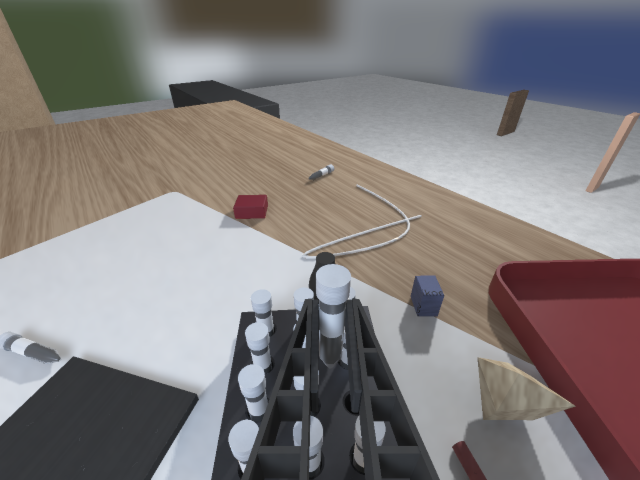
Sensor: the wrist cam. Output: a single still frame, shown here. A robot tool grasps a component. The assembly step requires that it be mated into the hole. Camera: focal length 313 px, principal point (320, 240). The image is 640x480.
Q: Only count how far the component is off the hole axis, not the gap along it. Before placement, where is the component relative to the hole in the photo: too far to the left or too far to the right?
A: It's too far to the left.
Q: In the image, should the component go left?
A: No
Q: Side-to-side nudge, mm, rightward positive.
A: 12.6 mm
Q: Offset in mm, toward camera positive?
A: 5.9 mm
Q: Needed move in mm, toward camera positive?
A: -5.9 mm
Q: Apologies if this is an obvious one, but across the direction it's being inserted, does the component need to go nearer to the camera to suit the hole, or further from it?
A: further
